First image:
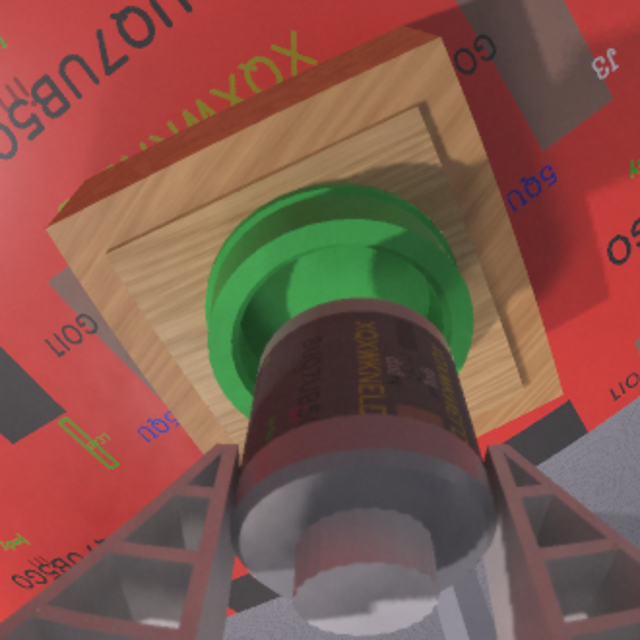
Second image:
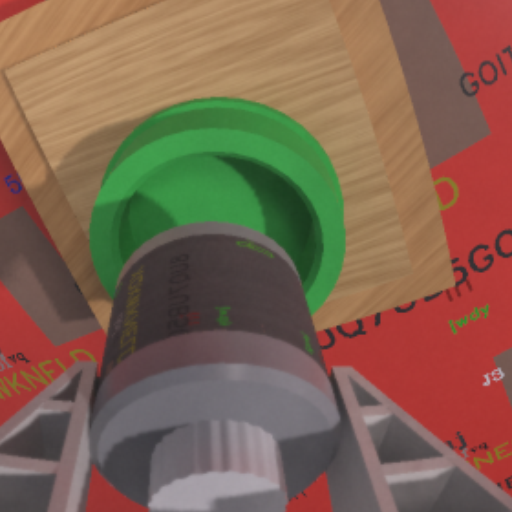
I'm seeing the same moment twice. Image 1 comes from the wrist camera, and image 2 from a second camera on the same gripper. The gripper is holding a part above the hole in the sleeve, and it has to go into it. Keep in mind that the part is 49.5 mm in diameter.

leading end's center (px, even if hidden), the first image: [356, 377]
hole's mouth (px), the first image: [344, 344]
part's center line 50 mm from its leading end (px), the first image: [363, 530]
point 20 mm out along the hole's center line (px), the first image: [354, 387]
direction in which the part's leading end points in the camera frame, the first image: [0.05, -0.30, 0.95]
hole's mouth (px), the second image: [215, 251]
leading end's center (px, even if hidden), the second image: [208, 297]
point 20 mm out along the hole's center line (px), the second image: [210, 289]
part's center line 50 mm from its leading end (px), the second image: [215, 441]
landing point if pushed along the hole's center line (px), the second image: [213, 259]
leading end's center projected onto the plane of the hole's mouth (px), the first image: [345, 336]

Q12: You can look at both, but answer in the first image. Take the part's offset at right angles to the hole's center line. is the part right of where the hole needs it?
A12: yes

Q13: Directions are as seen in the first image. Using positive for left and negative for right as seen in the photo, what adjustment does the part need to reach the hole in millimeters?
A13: +1.1 mm

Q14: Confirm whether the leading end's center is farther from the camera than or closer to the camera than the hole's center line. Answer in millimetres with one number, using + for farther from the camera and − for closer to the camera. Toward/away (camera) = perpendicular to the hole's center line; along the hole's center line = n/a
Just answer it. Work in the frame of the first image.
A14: -2.6

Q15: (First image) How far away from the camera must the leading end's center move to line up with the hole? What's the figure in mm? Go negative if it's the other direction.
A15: 2.6

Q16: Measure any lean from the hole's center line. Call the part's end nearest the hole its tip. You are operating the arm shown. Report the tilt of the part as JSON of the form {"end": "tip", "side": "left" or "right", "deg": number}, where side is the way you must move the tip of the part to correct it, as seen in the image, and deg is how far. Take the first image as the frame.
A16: {"end": "tip", "side": "left", "deg": 6}

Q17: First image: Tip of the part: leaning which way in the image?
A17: Right

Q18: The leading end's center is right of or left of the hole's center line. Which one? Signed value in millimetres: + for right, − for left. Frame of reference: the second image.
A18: -0.3
